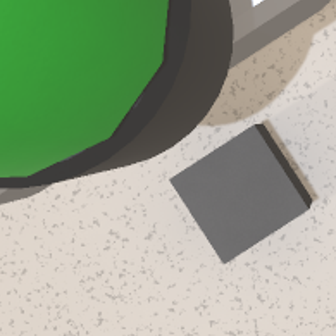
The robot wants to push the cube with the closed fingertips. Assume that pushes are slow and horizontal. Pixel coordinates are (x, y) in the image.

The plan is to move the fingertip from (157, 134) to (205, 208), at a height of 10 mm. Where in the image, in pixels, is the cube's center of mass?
(244, 190)

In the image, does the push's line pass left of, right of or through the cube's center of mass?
Left of it

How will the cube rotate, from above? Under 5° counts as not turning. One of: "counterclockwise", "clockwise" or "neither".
counterclockwise
